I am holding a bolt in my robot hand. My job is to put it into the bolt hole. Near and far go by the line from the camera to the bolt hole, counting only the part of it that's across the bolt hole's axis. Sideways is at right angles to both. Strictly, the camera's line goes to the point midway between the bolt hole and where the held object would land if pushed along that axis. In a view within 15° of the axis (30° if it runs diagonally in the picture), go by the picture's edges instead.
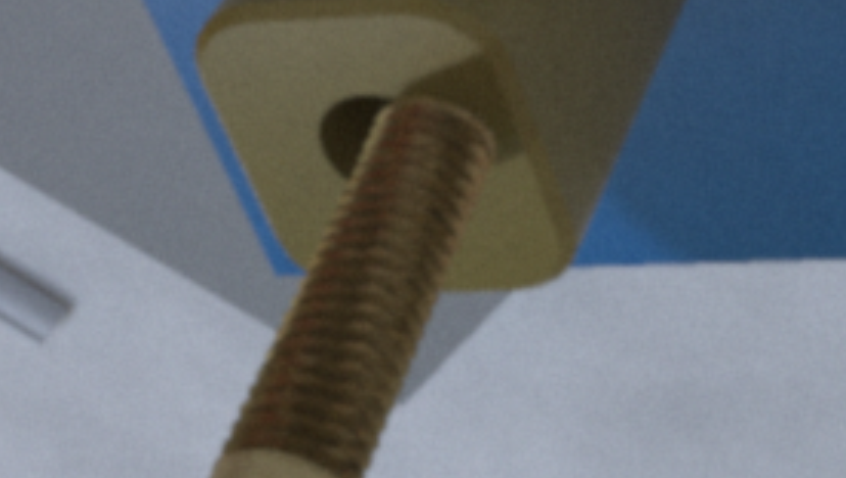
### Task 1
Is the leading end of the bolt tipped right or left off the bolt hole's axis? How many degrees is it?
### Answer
left, 4 degrees
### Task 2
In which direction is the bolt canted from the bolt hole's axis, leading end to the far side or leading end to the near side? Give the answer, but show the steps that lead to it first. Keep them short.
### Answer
If it were straight, the bolt would be seen about 46° from end-on
It's seen about 53° from end-on
Its tail end leans 53 - 46 = 7° to the far side, so its leading end points to the near side
Answer: near side
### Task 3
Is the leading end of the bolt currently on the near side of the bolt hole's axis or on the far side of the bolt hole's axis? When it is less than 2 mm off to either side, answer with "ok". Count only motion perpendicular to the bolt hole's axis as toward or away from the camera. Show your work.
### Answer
Leading end at [438, 135], bolt hole at [386, 149]
Gap along the axis ≈ 0.6 mm
Pushed straight in, it lands at [441, 129]
Its miss has a component of 42.6 px to the near side
Scale that way ≈ 10.85 px/mm
Offset = 42.6 / 10.85 = 3.9 mm
Answer: near side
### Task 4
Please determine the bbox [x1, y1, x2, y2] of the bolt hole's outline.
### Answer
[318, 94, 454, 201]
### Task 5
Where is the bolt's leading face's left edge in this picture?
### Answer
[382, 111]
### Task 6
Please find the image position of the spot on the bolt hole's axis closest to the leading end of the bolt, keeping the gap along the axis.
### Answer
[382, 155]
